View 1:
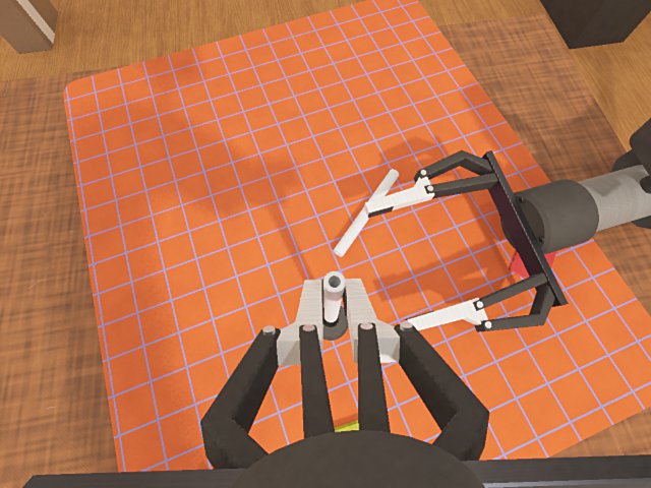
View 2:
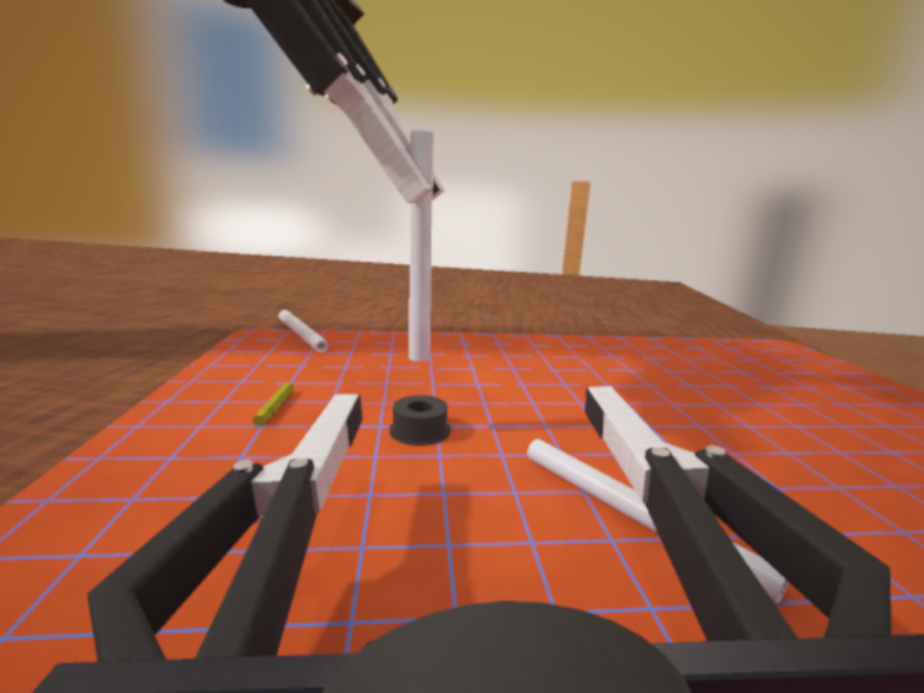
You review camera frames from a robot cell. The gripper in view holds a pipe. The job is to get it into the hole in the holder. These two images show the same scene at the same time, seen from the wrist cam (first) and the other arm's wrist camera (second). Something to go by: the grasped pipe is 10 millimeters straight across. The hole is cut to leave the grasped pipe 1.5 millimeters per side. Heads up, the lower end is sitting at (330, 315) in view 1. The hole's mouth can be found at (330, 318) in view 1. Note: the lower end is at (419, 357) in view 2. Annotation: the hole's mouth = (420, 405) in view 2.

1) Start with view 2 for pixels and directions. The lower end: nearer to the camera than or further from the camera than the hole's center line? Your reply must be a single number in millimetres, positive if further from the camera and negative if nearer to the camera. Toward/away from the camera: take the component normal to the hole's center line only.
0.4

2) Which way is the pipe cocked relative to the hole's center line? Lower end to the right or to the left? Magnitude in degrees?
Right, 1 degree

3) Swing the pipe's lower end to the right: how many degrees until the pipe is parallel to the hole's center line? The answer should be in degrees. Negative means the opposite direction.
-1

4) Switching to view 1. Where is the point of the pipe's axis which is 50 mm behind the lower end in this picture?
(332, 302)

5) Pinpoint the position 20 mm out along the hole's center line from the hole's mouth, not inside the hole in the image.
(330, 314)

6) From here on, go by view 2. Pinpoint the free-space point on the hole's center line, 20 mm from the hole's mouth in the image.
(421, 368)

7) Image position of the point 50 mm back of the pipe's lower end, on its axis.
(420, 255)

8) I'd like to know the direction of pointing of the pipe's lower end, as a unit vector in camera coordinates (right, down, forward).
[-0.04, 0.96, 0.29]

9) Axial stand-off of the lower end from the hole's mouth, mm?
25.6 mm

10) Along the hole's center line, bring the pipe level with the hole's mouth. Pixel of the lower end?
(418, 405)

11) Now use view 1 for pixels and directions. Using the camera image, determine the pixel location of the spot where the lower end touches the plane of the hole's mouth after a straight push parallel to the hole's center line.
(330, 320)

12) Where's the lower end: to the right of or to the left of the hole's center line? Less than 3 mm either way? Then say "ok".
ok

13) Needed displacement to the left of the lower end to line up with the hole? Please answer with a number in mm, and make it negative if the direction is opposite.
0.0
